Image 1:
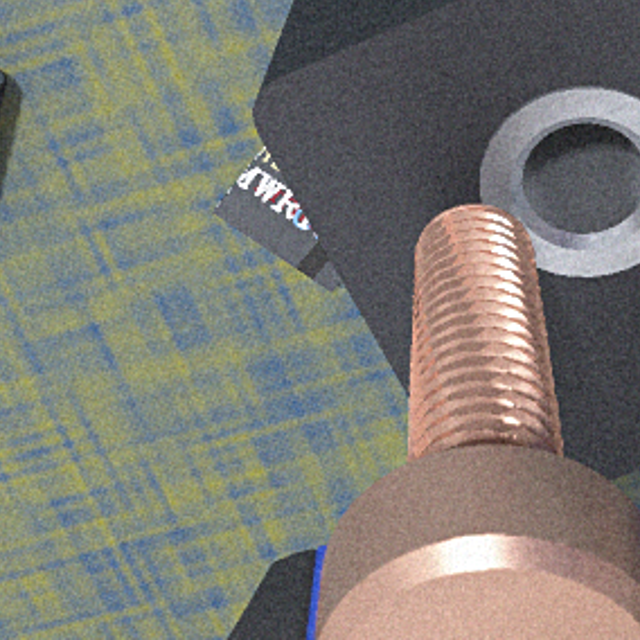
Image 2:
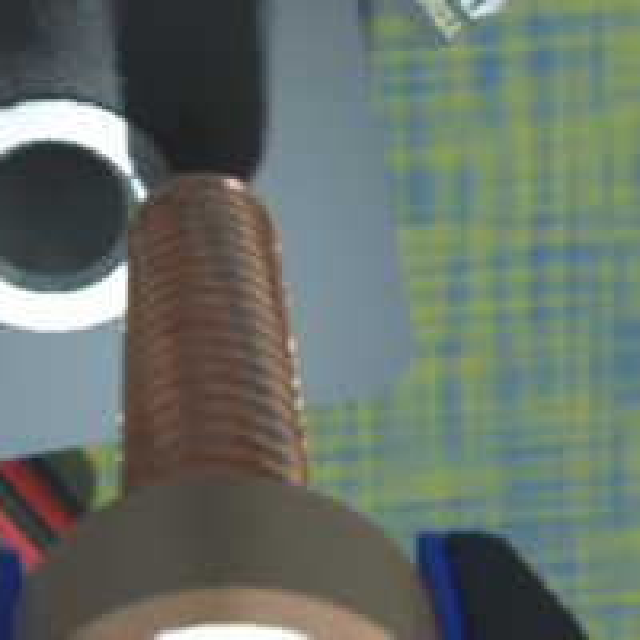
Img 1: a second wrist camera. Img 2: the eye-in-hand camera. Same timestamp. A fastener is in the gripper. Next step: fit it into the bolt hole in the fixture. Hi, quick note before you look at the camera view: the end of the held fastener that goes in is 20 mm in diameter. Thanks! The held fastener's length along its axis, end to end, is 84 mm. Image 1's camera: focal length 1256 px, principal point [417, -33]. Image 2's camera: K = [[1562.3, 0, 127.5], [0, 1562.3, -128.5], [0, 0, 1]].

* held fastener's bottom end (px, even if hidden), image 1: [474, 254]
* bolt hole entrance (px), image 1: [585, 185]
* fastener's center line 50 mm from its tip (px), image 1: [485, 468]
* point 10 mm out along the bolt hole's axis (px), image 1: [590, 215]
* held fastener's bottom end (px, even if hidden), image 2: [200, 234]
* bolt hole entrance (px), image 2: [51, 218]
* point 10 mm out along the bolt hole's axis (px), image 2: [49, 258]
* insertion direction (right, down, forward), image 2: [-0.01, -0.32, 0.95]
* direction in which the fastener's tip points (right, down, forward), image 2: [0.01, -0.32, 0.95]
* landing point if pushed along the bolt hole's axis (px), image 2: [196, 197]
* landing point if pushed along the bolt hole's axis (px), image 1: [474, 224]

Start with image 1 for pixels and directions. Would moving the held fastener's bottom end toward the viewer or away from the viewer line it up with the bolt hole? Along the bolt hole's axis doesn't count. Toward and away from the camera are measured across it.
toward

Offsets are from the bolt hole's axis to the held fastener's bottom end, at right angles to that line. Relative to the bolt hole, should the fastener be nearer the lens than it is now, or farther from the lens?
Nearer

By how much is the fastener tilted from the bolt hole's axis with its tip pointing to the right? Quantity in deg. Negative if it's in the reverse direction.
-1.5

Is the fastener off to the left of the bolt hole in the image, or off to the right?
It's off to the left.

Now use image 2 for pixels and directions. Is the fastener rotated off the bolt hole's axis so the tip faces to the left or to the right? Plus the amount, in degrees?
right, 1.5°
